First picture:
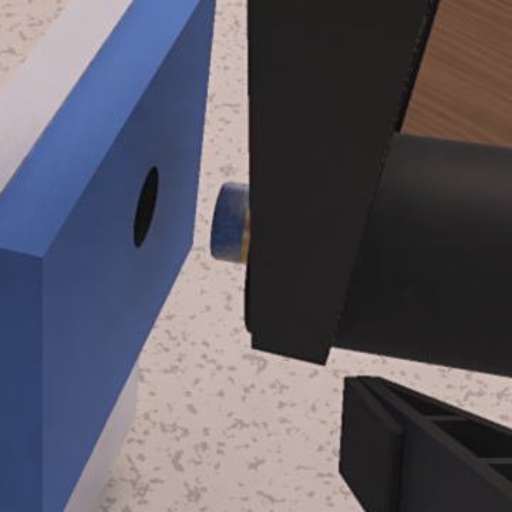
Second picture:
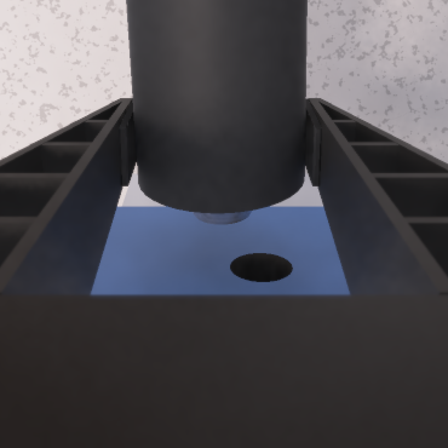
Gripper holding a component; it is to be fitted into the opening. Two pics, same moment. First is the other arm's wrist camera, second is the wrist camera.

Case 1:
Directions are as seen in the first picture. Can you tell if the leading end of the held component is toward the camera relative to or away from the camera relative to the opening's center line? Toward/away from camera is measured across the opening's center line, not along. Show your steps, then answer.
The first picture: tip at (219, 220), opening at (146, 207)
The second picture: tip at (222, 211), opening at (261, 266)
Let g be the gap along the axis, d the offset away from the first picture's camera, and s the offset downward in the first picture
s ≈ -0.5 mm
In the first picture it looks 14.8 mm out along the axis: 0.98 g + 0.22 d = 14.8
In the second picture it looks -10.4 mm across the axis (right is positive): -0.84 d + 0.54 s = -10.4
Solving: g = 12.4 mm, d = 12.1 mm
So: Away
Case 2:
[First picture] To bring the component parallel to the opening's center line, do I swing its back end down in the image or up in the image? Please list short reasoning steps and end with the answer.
Tip at (219, 220)
50 mm back along its center line: (476, 258)
If it were straight, that would be at (472, 275)
The difference has a component of 17.4 px up in the image
At about 5.34 px/mm, that's 17.4 / 5.34 = 3.3 mm
Its back end leans asin(3.3 / 50) = 4° that way, so its tip points down in the image
So: Down
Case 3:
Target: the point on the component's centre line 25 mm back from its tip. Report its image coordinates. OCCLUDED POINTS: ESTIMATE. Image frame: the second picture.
(220, 120)
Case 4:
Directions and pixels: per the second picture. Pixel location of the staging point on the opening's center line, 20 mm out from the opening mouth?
(262, 193)
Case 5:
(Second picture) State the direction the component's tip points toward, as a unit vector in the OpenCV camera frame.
[0.02, 0.94, 0.33]
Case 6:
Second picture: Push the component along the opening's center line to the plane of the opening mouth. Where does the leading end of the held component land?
(222, 255)
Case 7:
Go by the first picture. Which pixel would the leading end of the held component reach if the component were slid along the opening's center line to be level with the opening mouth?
(159, 207)
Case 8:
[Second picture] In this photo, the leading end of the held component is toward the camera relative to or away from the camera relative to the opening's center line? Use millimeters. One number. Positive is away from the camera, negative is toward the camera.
6.4
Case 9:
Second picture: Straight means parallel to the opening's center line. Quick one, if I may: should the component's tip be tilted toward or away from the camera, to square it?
Toward
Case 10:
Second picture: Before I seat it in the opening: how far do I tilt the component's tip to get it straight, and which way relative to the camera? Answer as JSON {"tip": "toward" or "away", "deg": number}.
{"tip": "toward", "deg": 4}
